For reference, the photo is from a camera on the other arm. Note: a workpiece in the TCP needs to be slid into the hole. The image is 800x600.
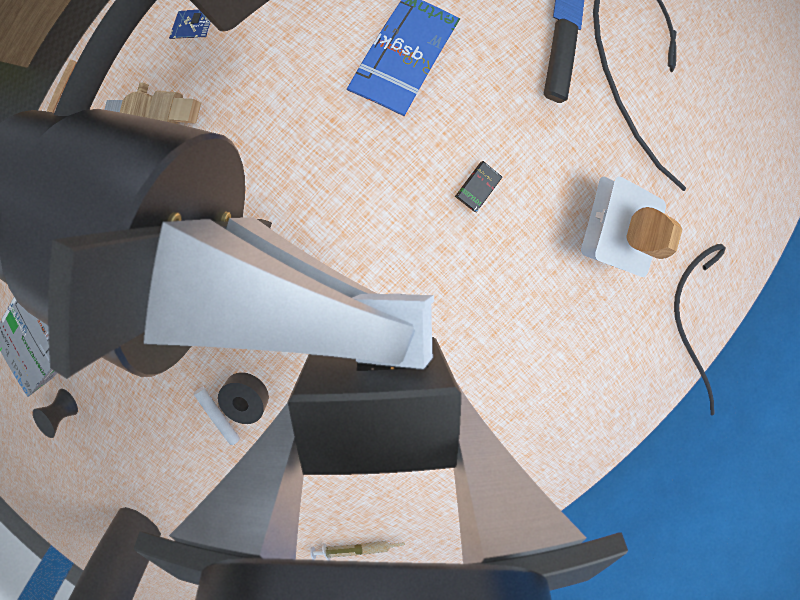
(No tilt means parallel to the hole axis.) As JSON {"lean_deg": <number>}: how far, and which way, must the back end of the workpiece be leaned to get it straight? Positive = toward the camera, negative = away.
{"lean_deg": 3}
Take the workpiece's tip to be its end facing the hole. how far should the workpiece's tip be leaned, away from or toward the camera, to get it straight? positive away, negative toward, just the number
+3°
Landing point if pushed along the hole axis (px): (394, 365)
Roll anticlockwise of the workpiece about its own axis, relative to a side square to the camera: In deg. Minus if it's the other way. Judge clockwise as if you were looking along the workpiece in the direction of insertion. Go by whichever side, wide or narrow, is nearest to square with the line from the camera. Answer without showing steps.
-22
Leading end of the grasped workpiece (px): (394, 360)
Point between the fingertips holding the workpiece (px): (406, 335)
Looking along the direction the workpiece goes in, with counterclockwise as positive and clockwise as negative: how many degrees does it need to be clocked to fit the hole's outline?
24°
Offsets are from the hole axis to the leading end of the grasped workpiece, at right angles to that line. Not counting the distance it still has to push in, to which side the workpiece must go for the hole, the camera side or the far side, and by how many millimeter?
To the far side, 1.8 mm.
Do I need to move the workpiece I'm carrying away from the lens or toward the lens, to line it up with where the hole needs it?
I need to move it away from the lens.
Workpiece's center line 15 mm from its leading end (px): (391, 311)
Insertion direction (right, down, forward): [0.03, 0.97, 0.24]
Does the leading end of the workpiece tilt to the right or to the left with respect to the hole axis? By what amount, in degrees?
0°
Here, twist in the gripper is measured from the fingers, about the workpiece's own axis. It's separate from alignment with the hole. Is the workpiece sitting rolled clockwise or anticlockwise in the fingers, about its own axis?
Clockwise
